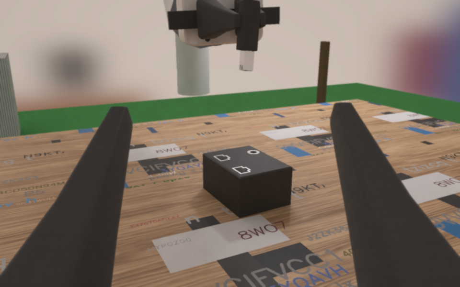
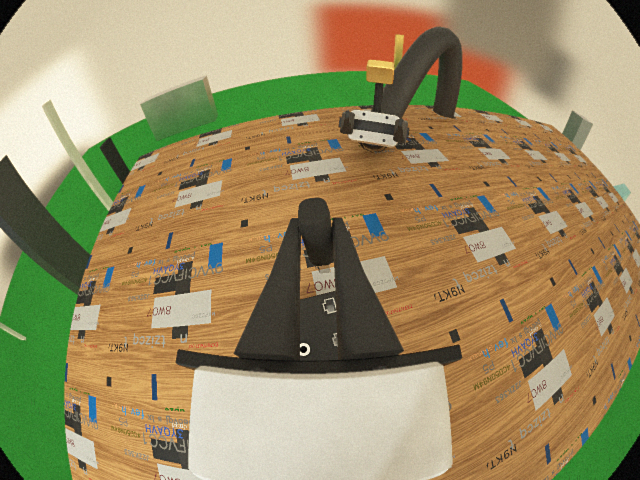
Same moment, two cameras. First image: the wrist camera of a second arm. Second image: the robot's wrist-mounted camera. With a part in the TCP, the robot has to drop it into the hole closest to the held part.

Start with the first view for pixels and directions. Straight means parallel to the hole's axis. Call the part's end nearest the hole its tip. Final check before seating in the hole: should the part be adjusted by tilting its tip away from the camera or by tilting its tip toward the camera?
It should be adjusted by tilting its tip 4° away from the camera.
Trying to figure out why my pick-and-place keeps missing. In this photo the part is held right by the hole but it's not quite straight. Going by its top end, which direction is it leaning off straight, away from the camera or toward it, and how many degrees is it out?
Away from the camera, 4°
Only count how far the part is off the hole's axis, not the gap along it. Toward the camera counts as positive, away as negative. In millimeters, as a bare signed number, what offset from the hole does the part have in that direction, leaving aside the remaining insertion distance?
-4.3
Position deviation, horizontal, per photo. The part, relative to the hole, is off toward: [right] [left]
Right
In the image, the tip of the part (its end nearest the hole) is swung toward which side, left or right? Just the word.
left
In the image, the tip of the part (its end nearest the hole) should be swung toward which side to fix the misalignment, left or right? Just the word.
right
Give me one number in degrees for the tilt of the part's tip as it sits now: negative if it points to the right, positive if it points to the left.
+3°
